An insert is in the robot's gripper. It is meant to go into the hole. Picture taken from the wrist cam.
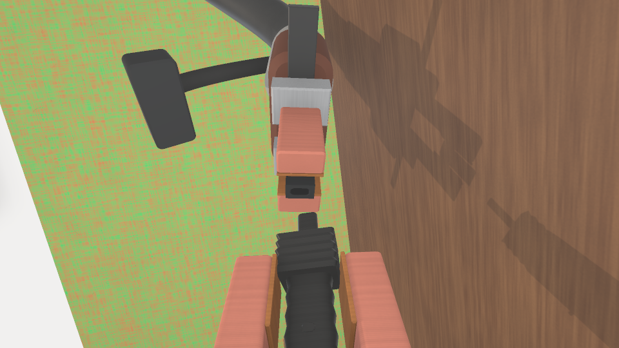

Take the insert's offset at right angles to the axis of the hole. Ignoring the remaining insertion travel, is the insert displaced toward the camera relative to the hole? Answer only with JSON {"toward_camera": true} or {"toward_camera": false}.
{"toward_camera": false}

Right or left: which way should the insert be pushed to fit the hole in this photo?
It should be pushed to the left.

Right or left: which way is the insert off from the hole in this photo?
It's off to the right.

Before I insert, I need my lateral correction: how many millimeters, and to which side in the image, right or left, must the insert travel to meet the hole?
3.3 mm, left

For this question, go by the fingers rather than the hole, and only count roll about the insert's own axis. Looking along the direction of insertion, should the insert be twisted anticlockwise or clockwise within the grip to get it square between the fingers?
clockwise

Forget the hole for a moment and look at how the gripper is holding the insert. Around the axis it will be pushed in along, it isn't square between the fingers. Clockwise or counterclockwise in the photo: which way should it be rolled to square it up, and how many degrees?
clockwise, 9 degrees

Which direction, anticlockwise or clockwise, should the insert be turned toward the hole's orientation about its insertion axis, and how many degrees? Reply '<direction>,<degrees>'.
clockwise,13

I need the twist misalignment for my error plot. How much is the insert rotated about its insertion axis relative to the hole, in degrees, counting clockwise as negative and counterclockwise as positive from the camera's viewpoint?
13°

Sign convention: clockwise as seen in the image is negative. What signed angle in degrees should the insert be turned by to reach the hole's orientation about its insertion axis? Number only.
-13
